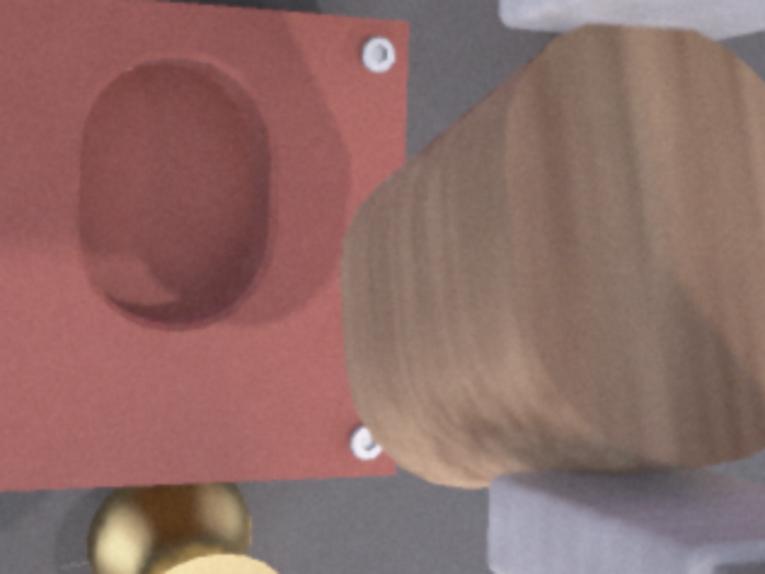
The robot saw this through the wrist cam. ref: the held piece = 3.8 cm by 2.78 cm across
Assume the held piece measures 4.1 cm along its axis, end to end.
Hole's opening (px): x=178, y=191
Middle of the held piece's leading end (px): x=456, y=321
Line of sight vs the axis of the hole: 15°
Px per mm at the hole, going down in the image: 6.9
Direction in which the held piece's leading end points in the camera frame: [-0.20, 0.24, 0.95]
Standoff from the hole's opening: 40.2 mm
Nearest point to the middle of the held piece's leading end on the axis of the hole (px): x=274, y=182
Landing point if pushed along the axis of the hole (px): x=322, y=298
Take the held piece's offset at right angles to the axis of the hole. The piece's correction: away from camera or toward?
Toward the camera.
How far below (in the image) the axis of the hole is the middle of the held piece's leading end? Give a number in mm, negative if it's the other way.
14.2
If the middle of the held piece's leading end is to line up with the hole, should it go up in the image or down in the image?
Up
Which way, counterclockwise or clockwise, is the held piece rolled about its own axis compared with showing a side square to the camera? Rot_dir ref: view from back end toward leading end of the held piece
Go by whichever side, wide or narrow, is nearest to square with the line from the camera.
Clockwise
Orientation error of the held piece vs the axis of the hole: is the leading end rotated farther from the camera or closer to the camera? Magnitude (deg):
5° farther
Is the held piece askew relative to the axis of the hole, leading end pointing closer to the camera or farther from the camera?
Farther
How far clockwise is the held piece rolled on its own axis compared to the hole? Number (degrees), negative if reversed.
0
